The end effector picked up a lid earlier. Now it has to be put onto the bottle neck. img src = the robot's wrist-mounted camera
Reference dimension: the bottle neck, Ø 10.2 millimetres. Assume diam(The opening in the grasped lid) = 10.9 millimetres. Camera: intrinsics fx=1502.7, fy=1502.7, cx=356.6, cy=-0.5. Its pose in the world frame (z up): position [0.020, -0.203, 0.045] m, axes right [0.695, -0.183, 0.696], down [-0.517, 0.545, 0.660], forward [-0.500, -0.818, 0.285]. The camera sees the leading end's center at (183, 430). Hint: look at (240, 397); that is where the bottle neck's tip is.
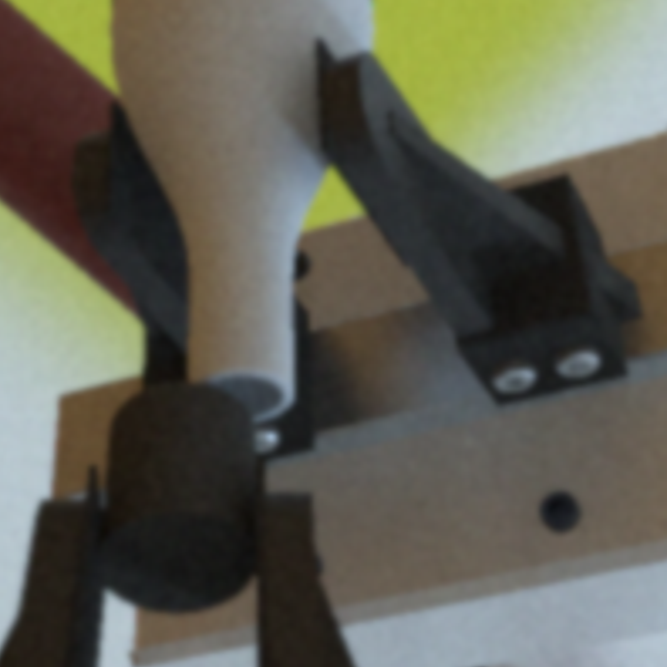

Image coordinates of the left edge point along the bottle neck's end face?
(187, 398)
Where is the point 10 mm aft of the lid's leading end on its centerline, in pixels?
(179, 516)
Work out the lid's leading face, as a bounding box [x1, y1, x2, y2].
[109, 379, 256, 479]
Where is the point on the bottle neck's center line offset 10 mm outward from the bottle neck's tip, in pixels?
(240, 496)
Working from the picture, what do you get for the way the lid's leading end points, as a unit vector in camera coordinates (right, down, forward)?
[-0.07, -0.54, 0.84]
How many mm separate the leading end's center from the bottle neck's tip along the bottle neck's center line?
1.8 mm
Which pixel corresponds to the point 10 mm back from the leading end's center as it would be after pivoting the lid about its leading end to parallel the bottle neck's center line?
(179, 530)
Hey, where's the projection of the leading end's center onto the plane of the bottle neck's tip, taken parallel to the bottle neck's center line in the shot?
(183, 413)
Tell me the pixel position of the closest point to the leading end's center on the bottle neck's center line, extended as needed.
(240, 414)
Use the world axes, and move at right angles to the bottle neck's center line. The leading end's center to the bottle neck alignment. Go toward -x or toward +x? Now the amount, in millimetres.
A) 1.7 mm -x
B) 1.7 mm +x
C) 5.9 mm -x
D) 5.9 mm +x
D
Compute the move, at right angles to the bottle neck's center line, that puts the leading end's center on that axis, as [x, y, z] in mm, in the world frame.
[5.9, -0.7, 2.1]
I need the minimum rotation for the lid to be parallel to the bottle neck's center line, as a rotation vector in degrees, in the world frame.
[9, -3, 10]
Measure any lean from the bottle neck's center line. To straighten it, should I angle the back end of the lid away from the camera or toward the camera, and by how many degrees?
Away from the camera, 14 degrees
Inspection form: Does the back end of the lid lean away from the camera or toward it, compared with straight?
The back end leans 14° toward the camera.
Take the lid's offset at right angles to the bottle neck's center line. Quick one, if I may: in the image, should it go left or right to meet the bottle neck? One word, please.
right
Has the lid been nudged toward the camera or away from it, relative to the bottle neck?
Away from it
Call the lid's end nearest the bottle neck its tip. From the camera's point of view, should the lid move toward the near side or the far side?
Toward the near side.
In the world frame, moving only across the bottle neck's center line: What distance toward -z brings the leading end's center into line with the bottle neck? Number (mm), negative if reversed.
-2.1
